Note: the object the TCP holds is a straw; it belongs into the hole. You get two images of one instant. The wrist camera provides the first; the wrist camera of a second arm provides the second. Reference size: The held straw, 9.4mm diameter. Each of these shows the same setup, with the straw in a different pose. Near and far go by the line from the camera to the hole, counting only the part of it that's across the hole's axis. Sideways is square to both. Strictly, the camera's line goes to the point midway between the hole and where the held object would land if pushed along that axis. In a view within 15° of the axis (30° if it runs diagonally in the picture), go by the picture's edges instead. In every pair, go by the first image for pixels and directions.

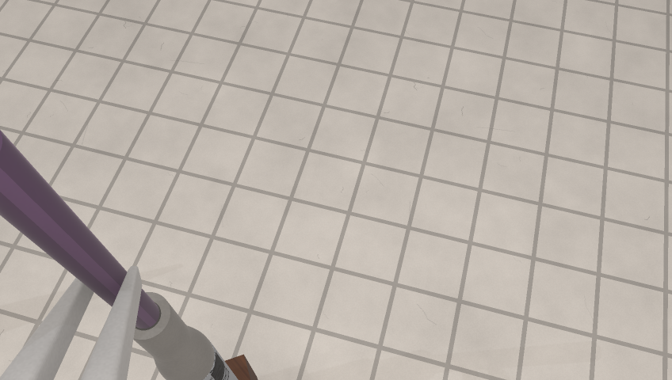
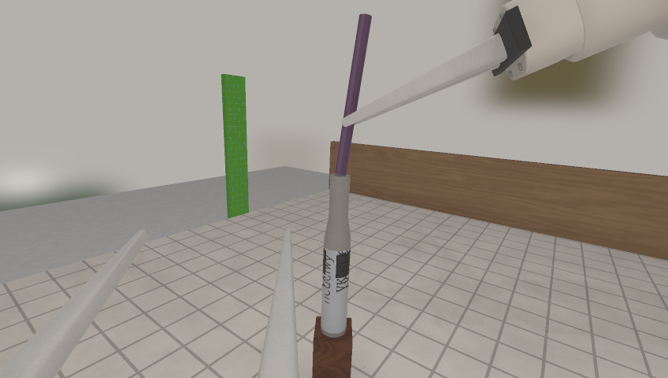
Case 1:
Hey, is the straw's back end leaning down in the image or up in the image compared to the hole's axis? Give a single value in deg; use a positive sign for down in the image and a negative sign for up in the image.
5
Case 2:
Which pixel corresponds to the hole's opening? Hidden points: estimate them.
(145, 315)
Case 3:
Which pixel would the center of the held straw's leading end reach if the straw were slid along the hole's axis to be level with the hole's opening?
(146, 315)
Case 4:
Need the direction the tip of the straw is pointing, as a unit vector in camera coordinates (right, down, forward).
[-0.08, 0.40, 0.91]

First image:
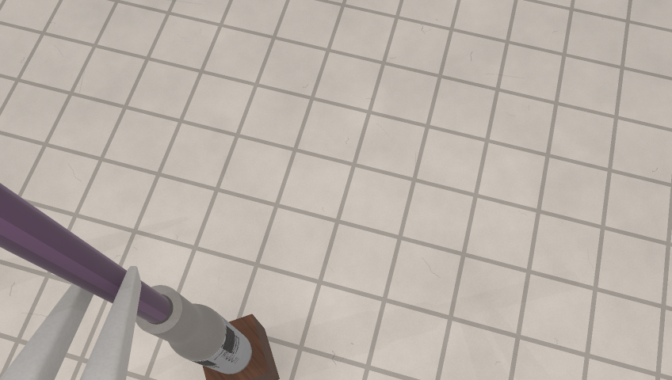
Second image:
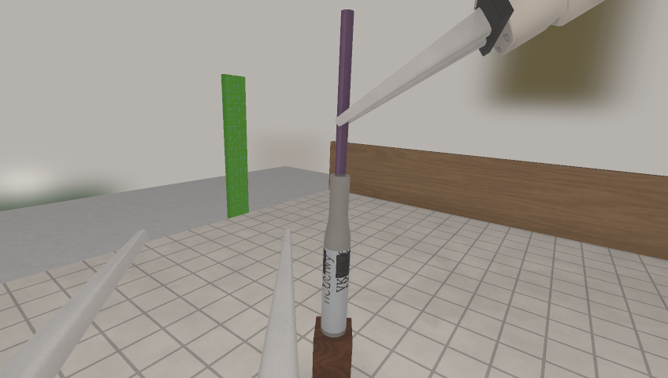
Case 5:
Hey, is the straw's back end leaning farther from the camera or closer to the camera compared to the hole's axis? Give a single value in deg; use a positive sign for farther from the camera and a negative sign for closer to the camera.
0
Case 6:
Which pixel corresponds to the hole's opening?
(158, 309)
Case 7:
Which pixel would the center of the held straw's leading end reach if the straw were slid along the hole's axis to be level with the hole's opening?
(157, 309)
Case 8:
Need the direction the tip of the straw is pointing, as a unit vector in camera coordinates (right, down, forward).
[0.00, 0.36, 0.93]

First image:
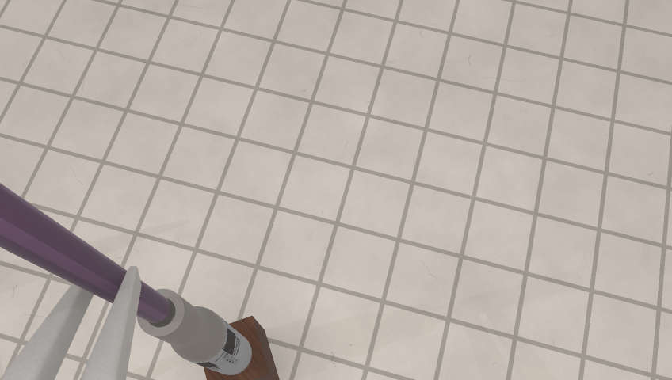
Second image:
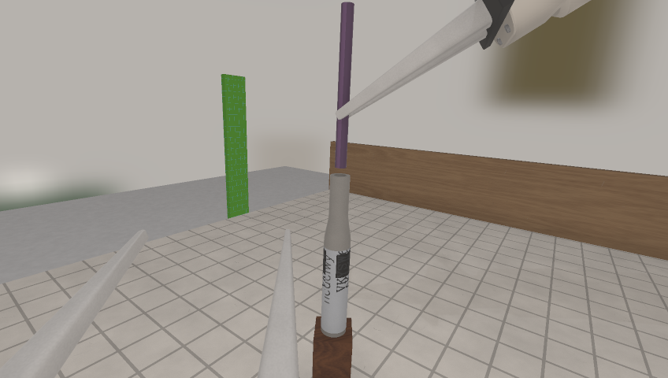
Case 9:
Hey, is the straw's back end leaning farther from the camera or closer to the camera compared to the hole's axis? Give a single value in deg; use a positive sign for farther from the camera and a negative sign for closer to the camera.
0
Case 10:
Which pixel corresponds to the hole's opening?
(160, 312)
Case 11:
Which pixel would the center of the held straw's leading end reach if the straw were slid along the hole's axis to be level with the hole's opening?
(161, 311)
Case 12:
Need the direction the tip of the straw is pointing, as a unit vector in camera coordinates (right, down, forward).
[0.00, 0.36, 0.93]

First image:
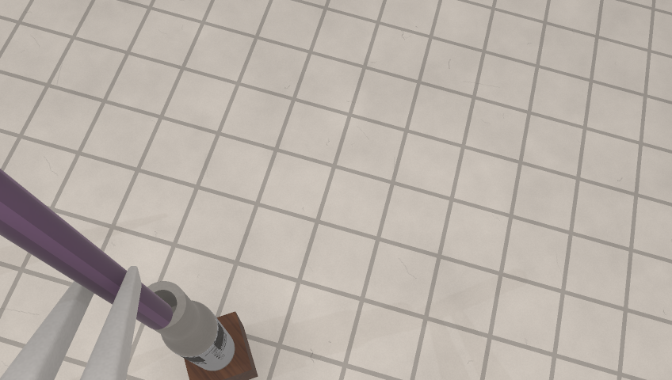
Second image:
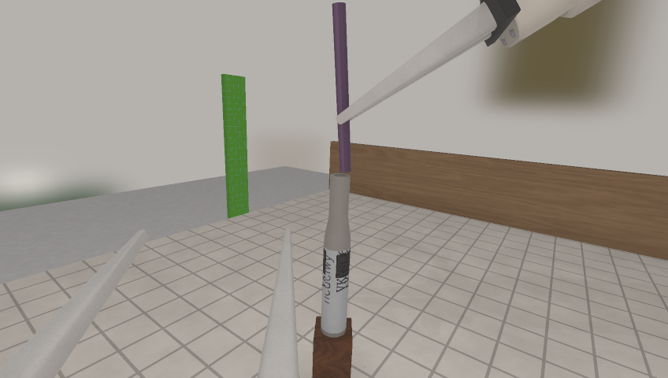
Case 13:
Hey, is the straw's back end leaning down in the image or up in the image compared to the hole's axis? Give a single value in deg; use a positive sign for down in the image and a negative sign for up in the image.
-3
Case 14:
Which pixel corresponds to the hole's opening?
(161, 304)
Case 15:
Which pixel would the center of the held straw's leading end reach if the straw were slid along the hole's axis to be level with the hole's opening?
(160, 317)
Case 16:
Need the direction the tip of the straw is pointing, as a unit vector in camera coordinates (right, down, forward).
[0.03, 0.41, 0.91]

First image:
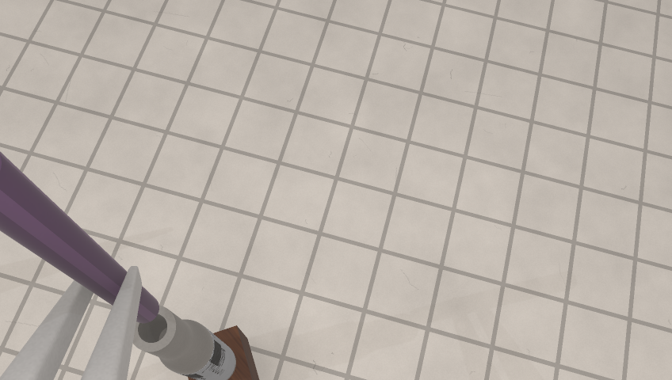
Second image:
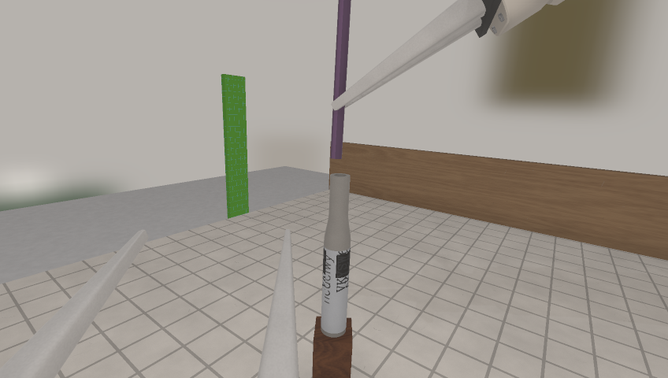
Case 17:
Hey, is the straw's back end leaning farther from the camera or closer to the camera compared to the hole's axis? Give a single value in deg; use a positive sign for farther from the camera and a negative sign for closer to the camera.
-2
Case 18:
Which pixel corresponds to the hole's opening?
(152, 328)
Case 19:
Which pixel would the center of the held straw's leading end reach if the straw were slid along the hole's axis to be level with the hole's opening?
(154, 315)
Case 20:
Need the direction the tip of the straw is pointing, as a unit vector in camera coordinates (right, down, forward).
[-0.08, 0.36, 0.93]
